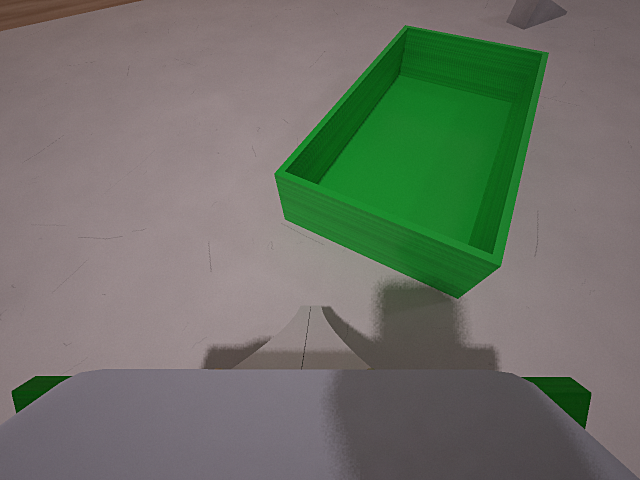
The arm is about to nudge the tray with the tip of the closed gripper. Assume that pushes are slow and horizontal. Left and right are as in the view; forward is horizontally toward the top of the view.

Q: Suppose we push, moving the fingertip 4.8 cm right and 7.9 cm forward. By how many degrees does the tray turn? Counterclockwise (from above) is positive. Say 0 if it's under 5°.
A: 0

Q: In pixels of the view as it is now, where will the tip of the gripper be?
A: (390, 185)

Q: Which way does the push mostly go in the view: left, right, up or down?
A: up

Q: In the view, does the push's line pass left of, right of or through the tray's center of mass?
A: Through it
